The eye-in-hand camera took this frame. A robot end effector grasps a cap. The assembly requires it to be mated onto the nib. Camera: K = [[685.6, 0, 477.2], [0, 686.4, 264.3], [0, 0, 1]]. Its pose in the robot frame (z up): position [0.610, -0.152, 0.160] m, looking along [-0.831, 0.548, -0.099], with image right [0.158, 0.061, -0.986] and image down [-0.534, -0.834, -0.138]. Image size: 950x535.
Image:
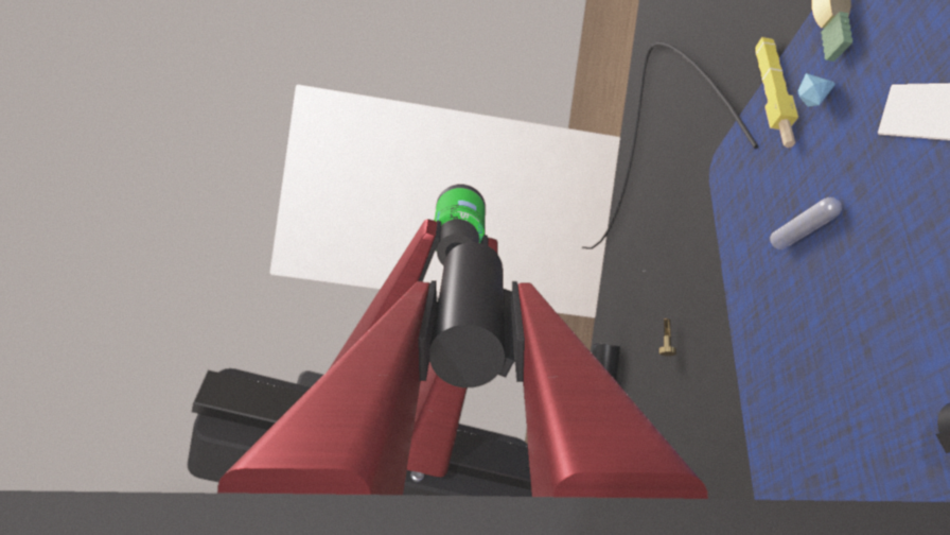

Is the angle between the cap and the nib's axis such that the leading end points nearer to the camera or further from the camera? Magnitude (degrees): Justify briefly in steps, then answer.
If it were straight, the cap would be seen about 26° from end-on
It's seen about 26° from end-on
Its back end leans 26 - 26 = 0°
Answer: 0°

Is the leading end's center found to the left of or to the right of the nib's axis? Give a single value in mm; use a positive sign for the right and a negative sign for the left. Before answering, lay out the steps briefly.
Leading end at (473,269), nib at (455,262)
Gap along the axis ≈ 3.4 mm
Pushed straight on, it lands at (473,263)
Its miss has a component of 17.9 px to the right
Scale that way ≈ 3.48 px/mm
Offset = 17.9 / 3.48 = 5.1 mm
Answer: 5.1

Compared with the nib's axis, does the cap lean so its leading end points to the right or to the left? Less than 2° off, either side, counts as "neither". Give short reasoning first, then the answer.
Leading end at (473,269)
30 mm back along its center line: (469,323)
If it were straight, that would be at (471,323)
The difference has a component of 1.9 px to the left
At about 4.1 px/mm, that's 1.9 / 4.1 = 0.5 mm
Its back end leans asin(0.5 / 30) = 1° that way, so its leading end points to the right
Answer: neither

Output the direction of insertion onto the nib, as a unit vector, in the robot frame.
[-0.51, 0.86, -0.04]

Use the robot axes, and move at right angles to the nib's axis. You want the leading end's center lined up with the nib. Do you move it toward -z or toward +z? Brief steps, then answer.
Move to the right ≈ -5.2 mm, along [0.11, 0.02, -0.99]
Move further from the camera ≈ 0.0 mm, along [-0.85, -0.51, -0.10]
z: -5.2 × -0.99 + 0.0 × -0.1 = 5.1 mm
Answer: +z

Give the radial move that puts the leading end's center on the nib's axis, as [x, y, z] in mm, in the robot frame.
[-0.6, -0.1, 5.1]

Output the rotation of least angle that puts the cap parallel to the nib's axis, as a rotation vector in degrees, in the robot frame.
[1, 0, 0]

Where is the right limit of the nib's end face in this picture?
(462,263)

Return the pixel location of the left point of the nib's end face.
(448,262)

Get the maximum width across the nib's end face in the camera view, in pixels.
14 px

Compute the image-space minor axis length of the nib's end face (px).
12 px

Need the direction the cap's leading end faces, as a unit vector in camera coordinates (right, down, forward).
[0.03, -0.44, 0.90]

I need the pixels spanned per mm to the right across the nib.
3.5

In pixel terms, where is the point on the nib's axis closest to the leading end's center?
(455,268)
